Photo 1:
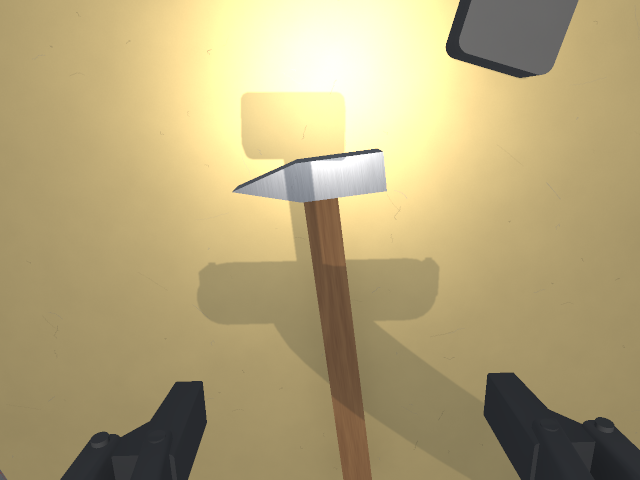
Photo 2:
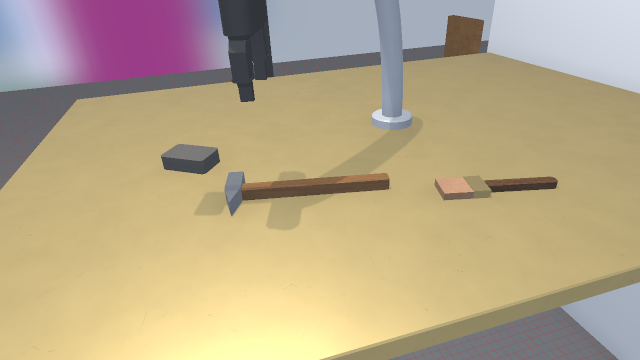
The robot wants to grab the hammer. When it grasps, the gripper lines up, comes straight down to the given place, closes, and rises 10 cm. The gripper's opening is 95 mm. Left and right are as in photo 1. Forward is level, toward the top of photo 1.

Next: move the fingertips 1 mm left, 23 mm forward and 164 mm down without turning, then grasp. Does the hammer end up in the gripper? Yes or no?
Yes
